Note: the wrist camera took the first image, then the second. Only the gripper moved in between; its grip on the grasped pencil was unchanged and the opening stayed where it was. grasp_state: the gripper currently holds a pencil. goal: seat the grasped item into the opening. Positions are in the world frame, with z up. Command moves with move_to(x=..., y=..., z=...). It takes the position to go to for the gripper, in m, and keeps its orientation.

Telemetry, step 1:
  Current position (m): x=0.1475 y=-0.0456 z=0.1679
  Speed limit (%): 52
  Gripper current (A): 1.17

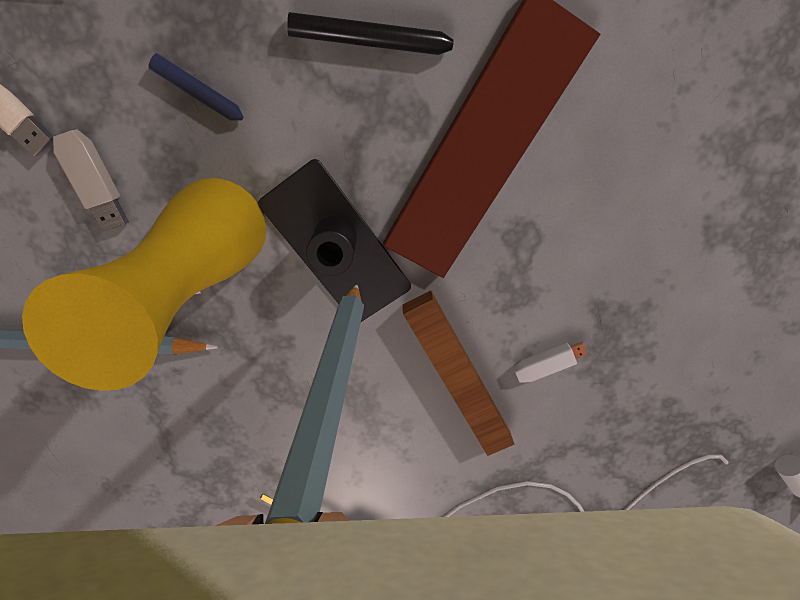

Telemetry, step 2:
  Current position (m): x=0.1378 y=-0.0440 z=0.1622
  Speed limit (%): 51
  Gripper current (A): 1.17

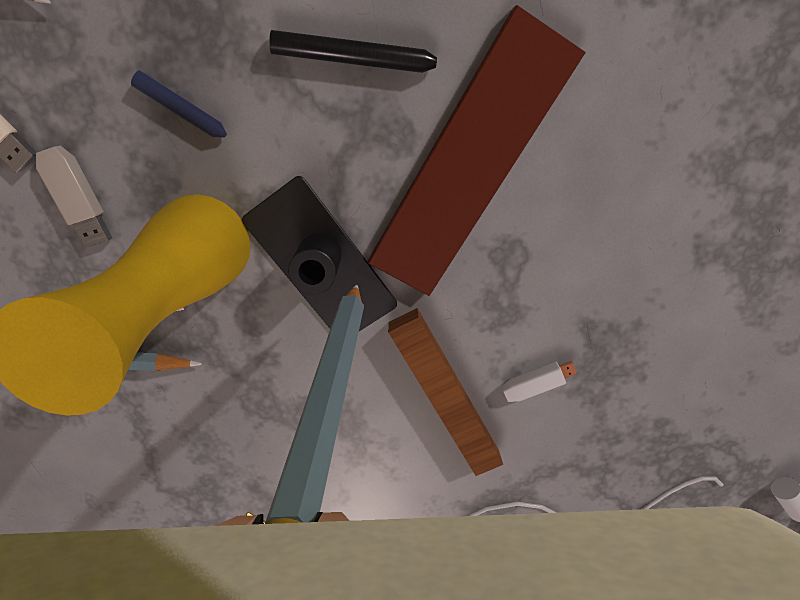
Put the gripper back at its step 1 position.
move_to(x=0.1475, y=-0.0456, z=0.1679)

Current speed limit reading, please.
51%
